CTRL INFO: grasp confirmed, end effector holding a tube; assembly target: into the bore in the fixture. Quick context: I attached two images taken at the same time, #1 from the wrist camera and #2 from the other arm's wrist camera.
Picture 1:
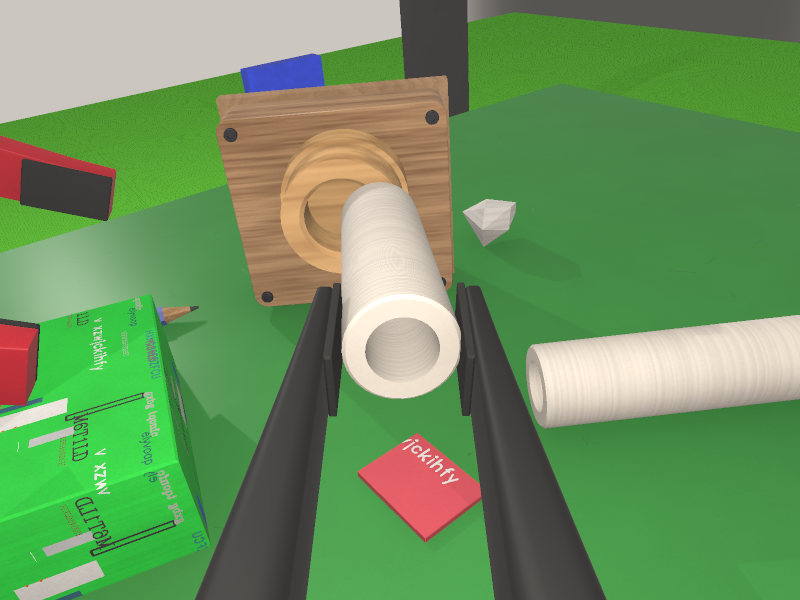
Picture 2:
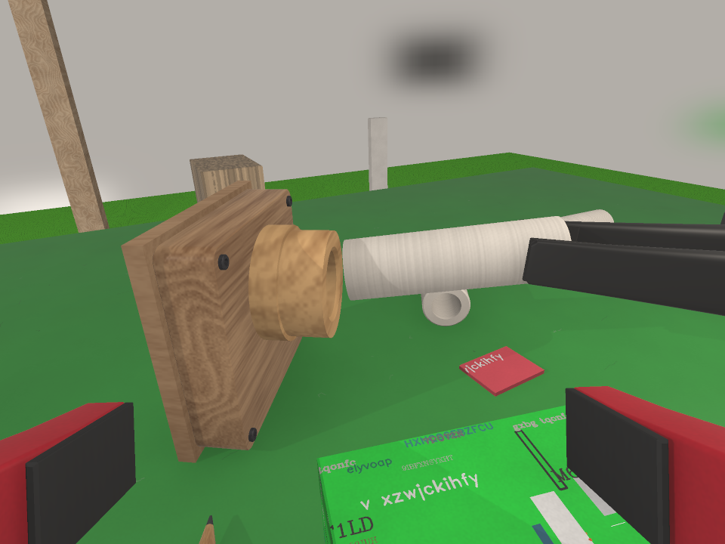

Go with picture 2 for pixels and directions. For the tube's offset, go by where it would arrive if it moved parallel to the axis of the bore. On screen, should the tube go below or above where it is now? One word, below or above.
below
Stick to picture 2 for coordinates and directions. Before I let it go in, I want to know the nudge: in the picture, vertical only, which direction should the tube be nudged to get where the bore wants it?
Down
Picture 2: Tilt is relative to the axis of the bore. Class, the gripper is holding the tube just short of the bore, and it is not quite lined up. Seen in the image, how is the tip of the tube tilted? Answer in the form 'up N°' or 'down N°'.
down 7°
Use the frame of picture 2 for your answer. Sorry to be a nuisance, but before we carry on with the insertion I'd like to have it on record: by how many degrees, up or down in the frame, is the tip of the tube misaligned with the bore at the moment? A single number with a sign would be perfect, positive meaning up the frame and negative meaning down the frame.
-7°
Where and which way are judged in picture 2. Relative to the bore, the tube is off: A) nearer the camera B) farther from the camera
B
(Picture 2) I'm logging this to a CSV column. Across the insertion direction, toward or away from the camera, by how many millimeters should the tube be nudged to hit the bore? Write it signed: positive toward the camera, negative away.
12
